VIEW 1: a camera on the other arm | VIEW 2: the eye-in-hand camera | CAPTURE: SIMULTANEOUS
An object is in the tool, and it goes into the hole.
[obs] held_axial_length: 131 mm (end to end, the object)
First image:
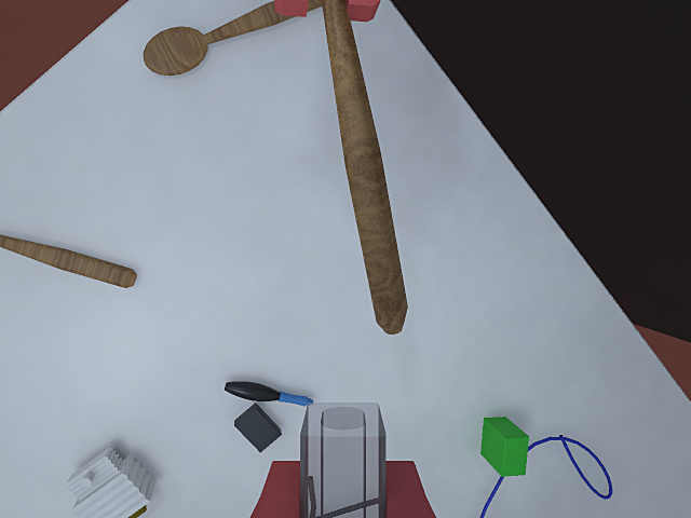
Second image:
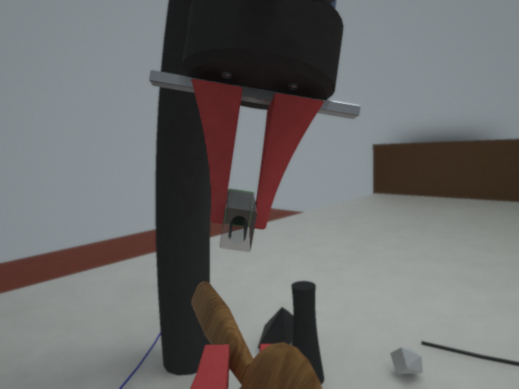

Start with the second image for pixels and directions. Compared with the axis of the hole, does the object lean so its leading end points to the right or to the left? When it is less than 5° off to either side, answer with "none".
Left
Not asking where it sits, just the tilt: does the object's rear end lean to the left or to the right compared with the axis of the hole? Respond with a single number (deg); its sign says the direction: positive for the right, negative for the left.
12
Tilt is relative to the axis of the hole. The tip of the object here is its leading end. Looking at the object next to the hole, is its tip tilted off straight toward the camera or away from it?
Its tip is tilted off away from the camera.
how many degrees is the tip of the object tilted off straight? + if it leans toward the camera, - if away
-19°
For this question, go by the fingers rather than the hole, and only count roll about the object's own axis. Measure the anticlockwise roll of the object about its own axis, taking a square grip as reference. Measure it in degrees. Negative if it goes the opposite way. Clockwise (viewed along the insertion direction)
-24
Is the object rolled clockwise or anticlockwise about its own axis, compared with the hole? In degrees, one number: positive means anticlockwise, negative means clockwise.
-18
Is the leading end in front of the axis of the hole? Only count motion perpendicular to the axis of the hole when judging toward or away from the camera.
No
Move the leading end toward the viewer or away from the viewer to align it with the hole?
Toward
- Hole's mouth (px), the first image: (343, 417)
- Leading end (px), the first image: (394, 327)
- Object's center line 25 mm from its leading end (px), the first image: (378, 239)
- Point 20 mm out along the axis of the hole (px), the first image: (343, 321)
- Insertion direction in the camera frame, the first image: [0.00, 1.00, 0.00]
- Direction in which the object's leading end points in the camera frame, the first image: [0.20, 0.93, 0.32]
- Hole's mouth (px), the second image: (238, 230)
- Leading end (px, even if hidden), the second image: (200, 293)
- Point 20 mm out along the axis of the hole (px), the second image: (237, 245)
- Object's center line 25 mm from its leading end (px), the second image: (208, 306)
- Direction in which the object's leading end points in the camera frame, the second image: [-0.28, 0.02, 0.96]
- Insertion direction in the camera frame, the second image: [-0.04, -0.27, 0.96]
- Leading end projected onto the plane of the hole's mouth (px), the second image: (203, 278)
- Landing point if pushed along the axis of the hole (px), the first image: (394, 382)
